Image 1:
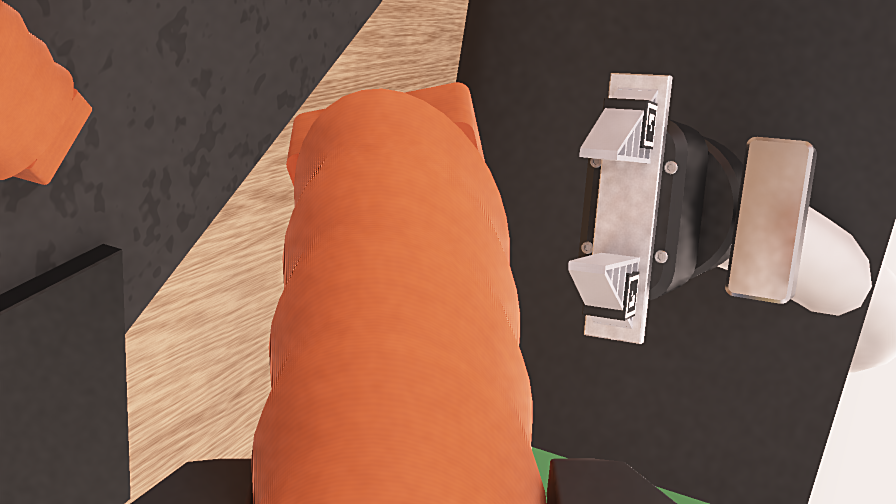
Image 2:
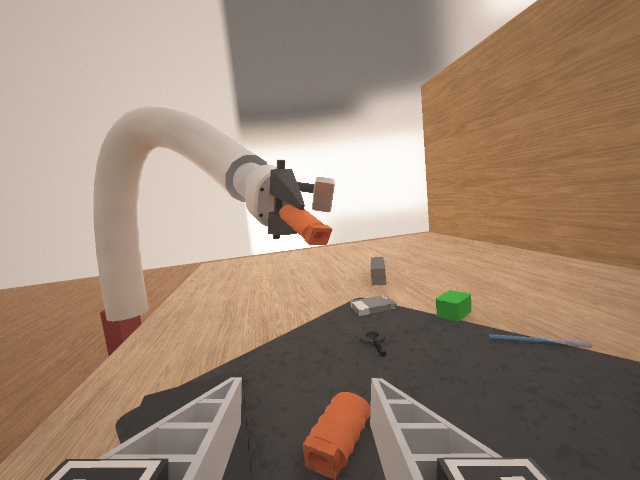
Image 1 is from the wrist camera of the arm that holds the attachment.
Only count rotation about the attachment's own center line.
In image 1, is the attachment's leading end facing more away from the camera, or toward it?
Away

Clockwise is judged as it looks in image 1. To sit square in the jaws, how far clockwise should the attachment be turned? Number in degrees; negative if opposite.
12
